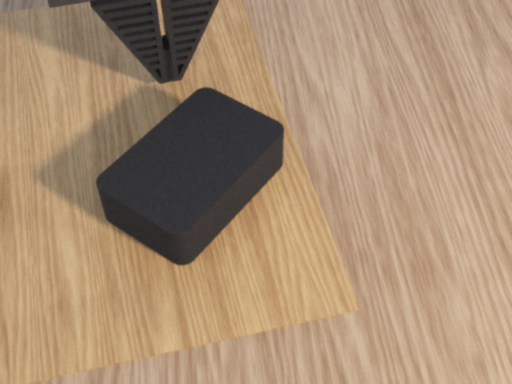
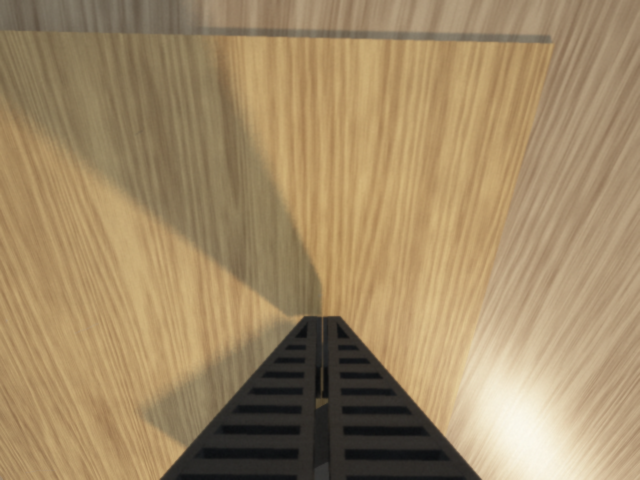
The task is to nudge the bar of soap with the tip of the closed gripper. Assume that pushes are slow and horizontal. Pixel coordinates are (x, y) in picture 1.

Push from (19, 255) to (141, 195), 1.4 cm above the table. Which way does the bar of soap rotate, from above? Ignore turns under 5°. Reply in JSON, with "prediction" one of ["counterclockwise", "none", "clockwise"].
{"prediction": "none"}
